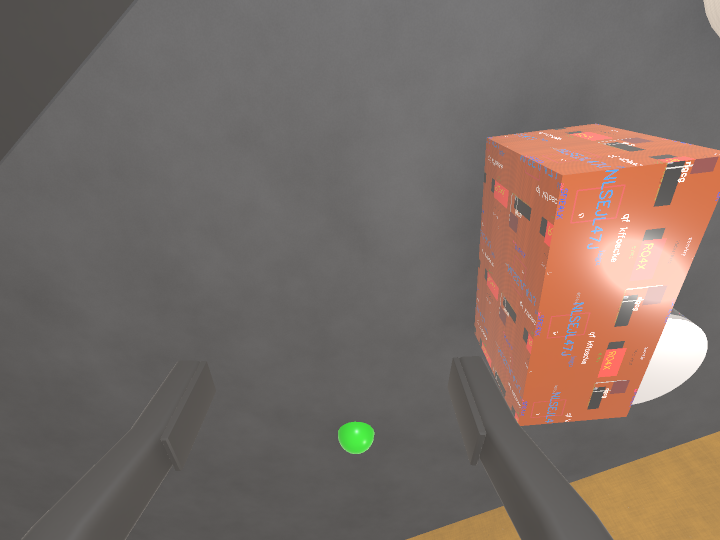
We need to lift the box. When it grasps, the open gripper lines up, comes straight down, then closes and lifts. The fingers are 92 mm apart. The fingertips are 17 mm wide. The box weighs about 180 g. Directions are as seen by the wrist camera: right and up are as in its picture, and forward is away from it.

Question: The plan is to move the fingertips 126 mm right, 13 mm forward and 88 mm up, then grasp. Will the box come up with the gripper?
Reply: Yes.

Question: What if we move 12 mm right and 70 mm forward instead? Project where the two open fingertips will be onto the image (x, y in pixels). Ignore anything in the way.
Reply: (284, 339) and (439, 337)

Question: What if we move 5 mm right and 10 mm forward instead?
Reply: (233, 368) and (455, 365)
